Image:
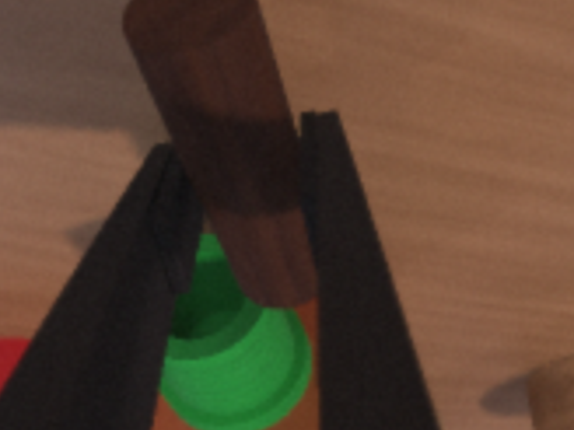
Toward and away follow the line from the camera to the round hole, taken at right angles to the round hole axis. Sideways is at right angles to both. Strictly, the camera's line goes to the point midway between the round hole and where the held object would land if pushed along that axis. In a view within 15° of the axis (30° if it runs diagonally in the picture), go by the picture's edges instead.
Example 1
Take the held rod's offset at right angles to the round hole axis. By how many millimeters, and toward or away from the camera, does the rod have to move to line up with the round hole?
6.4 mm away from the camera.
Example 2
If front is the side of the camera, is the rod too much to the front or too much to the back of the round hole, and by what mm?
Too much to the front, 6.4 mm.
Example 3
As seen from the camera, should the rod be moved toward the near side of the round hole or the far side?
far
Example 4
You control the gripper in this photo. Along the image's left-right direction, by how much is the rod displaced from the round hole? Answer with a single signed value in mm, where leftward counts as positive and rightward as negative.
-12.7 mm
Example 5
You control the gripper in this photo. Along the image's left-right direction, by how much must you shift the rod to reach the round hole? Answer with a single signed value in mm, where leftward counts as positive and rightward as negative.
+12.7 mm
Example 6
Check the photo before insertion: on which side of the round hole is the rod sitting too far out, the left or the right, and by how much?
The right, 12.7 mm
